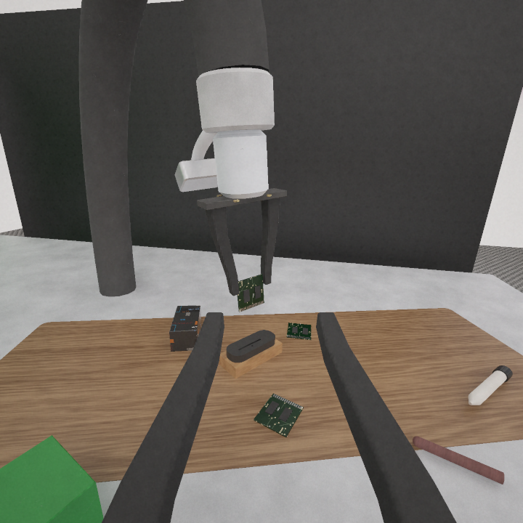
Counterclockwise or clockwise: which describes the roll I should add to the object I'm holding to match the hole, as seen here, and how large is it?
Counterclockwise, 10.3°.
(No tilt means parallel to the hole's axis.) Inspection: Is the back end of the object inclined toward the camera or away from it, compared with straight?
The back end is inclined 4.3° toward the camera.
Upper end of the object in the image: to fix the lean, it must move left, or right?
right
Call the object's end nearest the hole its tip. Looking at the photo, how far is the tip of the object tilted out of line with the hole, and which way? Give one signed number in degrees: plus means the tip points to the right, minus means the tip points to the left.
4.8°
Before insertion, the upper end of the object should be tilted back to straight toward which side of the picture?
Right
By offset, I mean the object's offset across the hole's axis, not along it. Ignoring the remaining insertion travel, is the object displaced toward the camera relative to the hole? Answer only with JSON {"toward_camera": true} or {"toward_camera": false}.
{"toward_camera": false}
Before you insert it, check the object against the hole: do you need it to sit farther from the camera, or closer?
Closer
